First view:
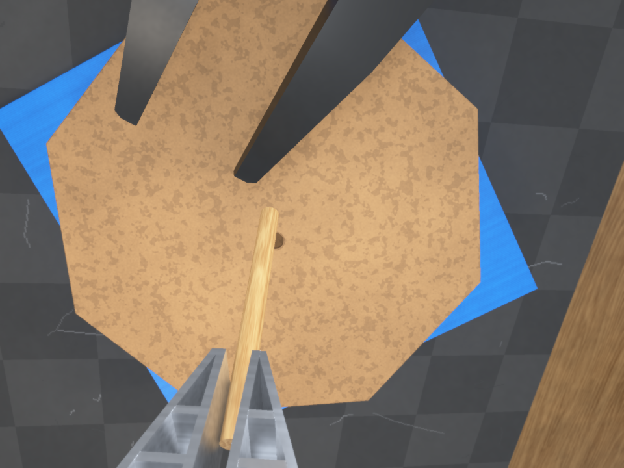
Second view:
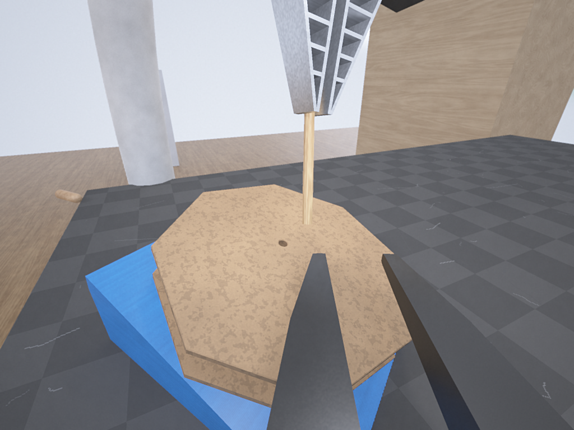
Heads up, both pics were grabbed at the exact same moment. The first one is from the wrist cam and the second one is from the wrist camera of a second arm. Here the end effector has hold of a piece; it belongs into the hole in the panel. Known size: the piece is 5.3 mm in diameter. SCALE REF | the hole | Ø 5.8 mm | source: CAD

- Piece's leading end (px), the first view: (269, 214)
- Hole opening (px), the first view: (275, 241)
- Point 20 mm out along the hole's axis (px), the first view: (271, 254)
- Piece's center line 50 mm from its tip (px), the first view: (246, 362)
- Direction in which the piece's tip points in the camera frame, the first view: [0.05, -0.69, 0.72]
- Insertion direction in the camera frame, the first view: [-0.01, -0.20, 0.98]
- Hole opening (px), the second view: (283, 242)
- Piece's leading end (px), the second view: (307, 223)
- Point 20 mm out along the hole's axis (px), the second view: (291, 218)
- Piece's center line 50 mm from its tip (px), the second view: (309, 126)
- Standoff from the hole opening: 27.5 mm
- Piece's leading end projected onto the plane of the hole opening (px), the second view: (293, 259)
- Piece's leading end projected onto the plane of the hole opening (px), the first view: (275, 201)
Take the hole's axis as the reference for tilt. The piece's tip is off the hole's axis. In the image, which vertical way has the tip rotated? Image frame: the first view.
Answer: Up
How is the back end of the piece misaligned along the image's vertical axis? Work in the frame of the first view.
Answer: Tilted down
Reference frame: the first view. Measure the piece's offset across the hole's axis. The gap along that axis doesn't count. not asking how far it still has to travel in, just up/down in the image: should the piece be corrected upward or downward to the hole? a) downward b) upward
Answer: a
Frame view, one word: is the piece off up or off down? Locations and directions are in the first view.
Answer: up
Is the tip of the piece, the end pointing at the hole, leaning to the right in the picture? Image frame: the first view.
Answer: Yes
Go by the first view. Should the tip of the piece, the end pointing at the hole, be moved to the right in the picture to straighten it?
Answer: No
